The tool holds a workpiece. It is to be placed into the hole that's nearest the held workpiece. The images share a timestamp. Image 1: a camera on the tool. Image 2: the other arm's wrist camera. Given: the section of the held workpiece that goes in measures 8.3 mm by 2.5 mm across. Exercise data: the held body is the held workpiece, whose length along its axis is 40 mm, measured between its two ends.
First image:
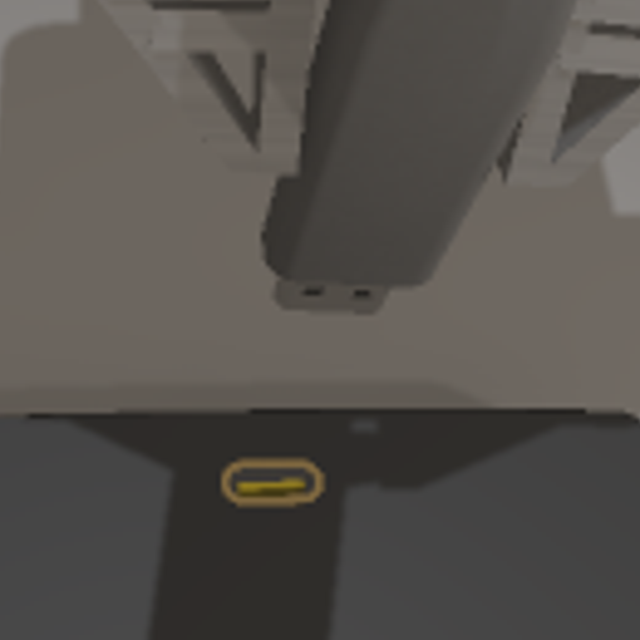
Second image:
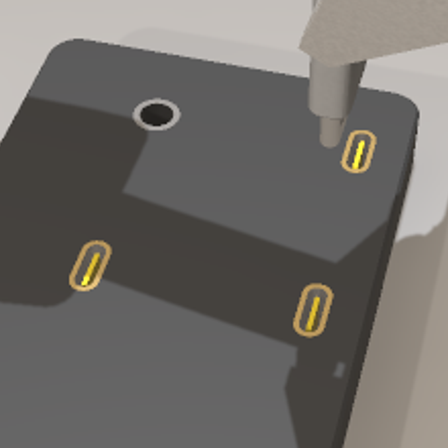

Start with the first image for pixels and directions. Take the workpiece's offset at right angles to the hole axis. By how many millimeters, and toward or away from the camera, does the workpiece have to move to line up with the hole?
1.4 mm toward the camera.
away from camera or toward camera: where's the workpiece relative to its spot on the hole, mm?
away from camera, 1.4 mm
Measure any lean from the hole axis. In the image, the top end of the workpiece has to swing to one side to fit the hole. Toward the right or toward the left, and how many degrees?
Toward the left, 3.6°
